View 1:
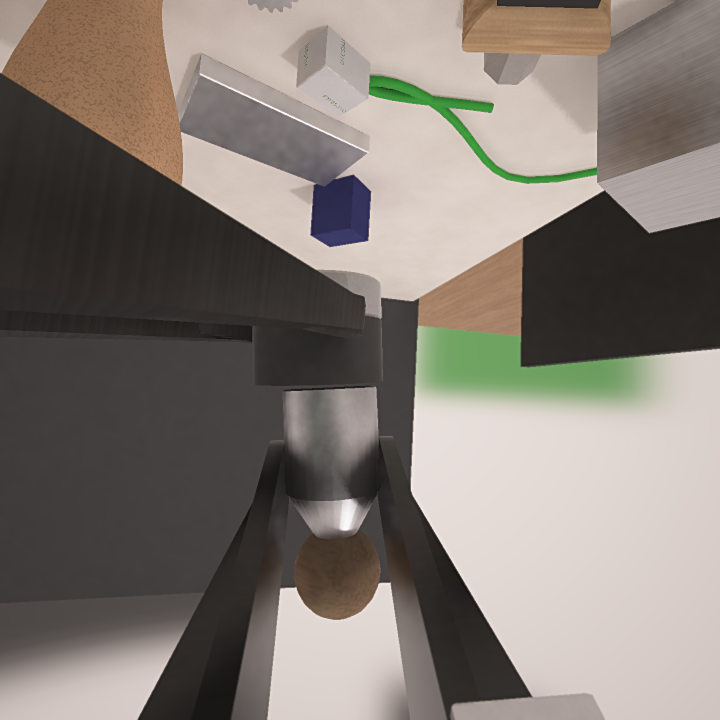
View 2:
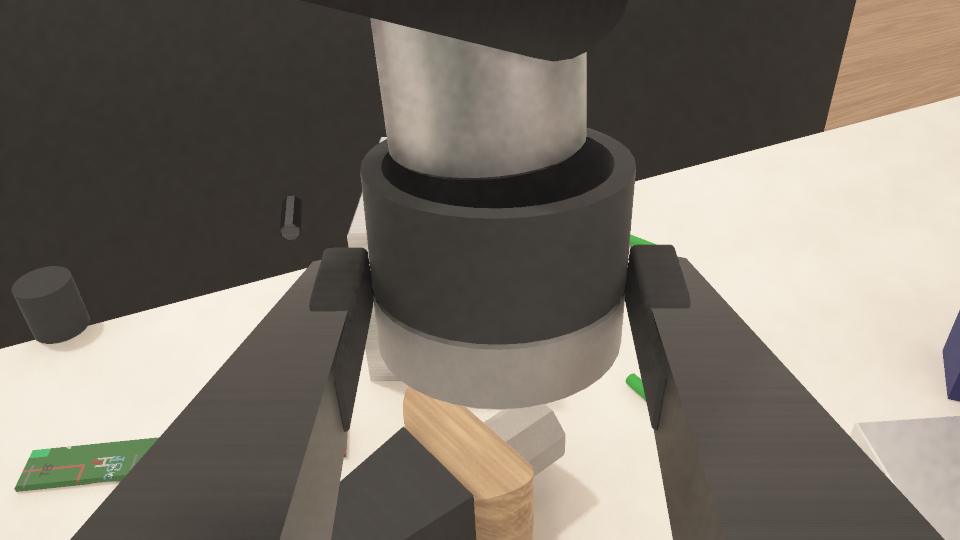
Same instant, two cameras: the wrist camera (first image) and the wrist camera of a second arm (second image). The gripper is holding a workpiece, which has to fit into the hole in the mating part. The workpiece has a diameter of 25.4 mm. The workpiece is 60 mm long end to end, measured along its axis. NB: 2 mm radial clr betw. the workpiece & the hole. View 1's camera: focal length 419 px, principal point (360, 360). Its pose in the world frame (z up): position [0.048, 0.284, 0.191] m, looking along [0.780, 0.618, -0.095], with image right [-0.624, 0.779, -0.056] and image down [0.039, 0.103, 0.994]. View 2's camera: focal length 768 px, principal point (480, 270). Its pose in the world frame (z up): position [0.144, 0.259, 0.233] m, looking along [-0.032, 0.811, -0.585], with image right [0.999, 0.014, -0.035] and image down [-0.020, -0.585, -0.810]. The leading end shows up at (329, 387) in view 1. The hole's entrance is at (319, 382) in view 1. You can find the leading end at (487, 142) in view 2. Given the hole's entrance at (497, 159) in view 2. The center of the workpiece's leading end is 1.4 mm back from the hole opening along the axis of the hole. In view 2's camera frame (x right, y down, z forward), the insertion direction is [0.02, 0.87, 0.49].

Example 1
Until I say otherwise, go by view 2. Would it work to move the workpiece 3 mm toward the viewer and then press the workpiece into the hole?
No. Swing the workpiece's rear end 3° to the right, pivoting on its leading end. Then make that move, and guide it straight in.
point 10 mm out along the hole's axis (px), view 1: (319, 419)
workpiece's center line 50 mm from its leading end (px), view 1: (337, 576)
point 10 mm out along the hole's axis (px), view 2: (496, 81)
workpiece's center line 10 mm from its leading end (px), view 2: (481, 64)
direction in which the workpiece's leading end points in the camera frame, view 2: [0.07, 0.86, 0.50]
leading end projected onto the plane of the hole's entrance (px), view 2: (487, 152)
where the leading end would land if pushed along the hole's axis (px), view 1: (329, 382)
